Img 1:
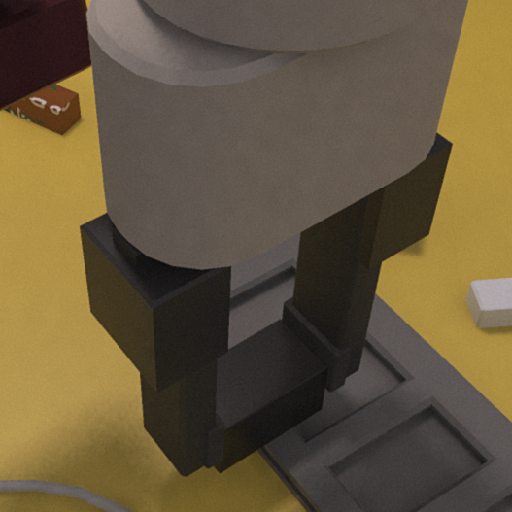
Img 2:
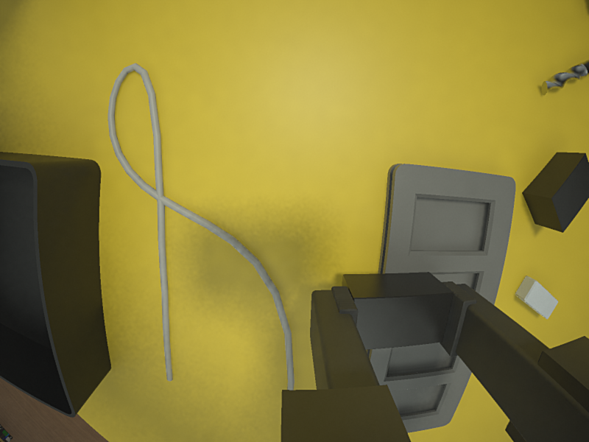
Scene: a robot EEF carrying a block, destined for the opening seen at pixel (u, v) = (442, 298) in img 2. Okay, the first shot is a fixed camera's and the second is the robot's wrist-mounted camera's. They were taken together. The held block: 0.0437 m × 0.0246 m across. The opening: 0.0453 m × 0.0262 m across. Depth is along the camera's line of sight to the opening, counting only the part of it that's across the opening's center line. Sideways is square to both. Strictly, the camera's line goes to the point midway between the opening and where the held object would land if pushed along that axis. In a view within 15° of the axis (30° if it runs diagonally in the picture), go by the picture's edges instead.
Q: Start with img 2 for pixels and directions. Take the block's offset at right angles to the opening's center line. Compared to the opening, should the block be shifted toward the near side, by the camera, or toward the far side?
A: Toward the far side, 27.2 mm.
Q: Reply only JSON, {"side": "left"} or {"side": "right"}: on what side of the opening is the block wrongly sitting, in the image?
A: {"side": "left"}
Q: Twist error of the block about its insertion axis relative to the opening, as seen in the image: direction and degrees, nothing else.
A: counterclockwise 2°
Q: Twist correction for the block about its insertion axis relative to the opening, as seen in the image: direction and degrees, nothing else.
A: clockwise 2°
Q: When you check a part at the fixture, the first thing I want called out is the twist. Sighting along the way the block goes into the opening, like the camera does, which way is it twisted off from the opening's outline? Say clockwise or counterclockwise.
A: counterclockwise
